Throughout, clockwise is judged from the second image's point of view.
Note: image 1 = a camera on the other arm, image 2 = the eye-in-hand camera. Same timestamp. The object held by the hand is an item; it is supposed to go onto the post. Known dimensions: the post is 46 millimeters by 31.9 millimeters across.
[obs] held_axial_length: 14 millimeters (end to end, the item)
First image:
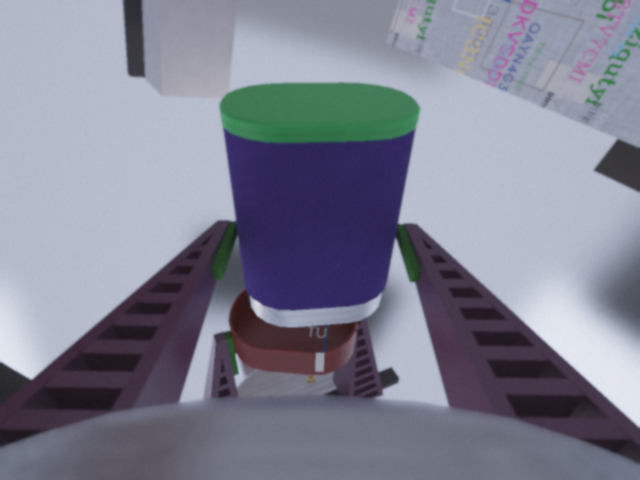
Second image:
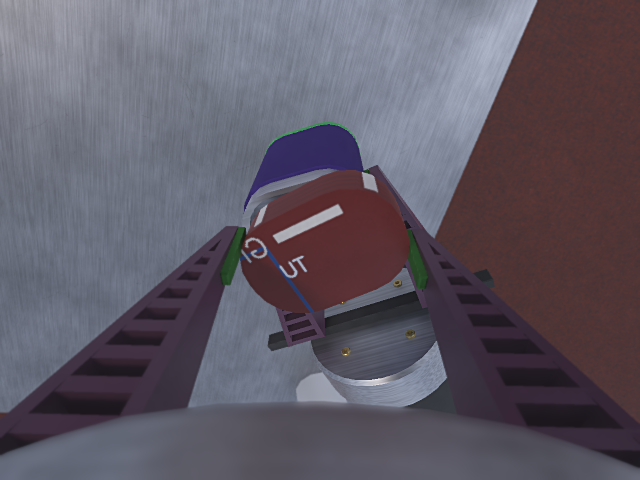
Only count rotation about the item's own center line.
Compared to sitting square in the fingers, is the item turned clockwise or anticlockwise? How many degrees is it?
29° anticlockwise
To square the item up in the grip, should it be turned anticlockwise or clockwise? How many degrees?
29° clockwise
